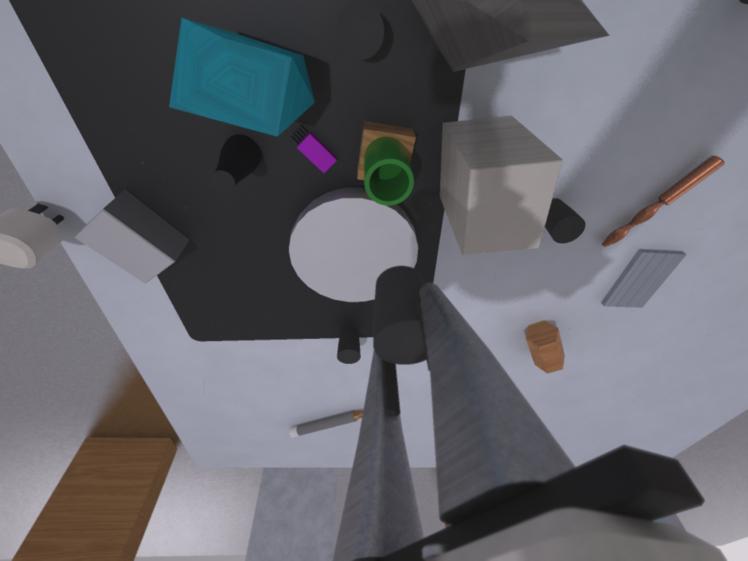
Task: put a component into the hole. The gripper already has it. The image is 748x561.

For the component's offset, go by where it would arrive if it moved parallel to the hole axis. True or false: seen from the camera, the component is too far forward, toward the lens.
False
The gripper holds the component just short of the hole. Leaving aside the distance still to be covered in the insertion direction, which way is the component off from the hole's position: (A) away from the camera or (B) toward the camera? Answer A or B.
A
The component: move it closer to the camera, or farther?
Closer
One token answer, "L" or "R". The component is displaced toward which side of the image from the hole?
L
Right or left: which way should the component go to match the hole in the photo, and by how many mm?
Right, 1.8 mm
